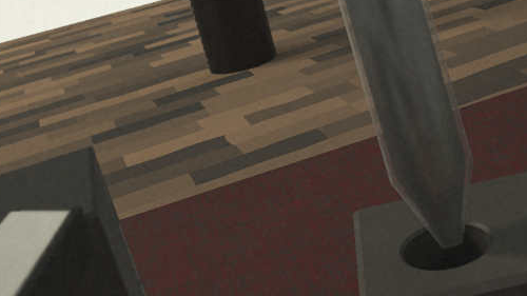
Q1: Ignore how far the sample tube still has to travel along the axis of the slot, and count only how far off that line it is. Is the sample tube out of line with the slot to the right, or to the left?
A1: right

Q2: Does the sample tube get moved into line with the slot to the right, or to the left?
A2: left

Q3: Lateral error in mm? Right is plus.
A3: 1.3 mm

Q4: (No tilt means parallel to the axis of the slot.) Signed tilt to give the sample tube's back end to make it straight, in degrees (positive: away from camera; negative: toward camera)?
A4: -17°

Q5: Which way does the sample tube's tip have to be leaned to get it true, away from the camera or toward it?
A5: Away

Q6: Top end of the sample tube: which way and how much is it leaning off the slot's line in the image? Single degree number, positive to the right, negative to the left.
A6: -4°

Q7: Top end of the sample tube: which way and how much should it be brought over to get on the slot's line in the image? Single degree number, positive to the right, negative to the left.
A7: 4°

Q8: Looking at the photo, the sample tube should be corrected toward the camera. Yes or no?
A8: No
